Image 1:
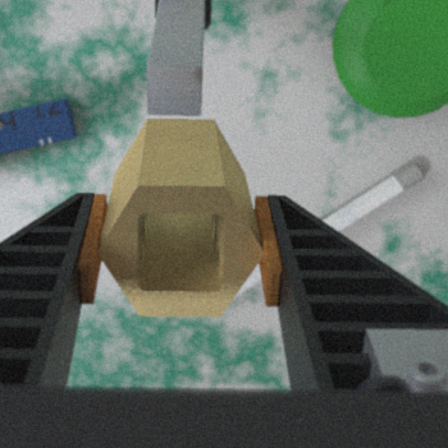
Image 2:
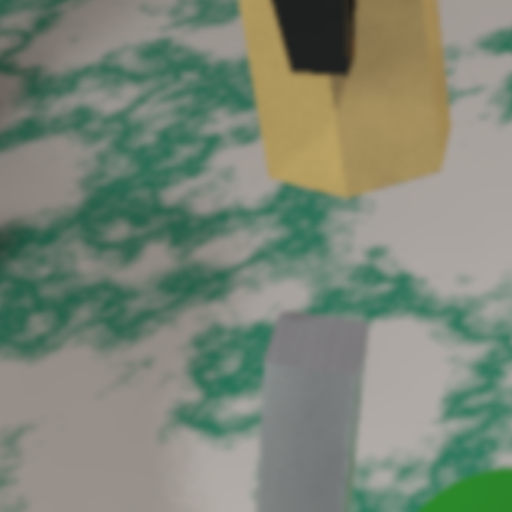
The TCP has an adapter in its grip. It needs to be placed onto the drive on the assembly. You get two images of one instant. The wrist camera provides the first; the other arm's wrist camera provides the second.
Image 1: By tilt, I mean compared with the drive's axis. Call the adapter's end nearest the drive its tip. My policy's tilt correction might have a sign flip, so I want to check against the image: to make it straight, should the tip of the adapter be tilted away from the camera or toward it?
The tip should be tilted toward the camera.
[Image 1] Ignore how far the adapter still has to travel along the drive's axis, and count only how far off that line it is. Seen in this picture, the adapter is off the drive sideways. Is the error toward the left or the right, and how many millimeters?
Toward the right, 3 mm
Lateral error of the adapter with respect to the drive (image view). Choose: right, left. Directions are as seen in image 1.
Right
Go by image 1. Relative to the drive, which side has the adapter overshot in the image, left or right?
Right
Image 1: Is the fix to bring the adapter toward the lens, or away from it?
Toward the lens, 3 mm.
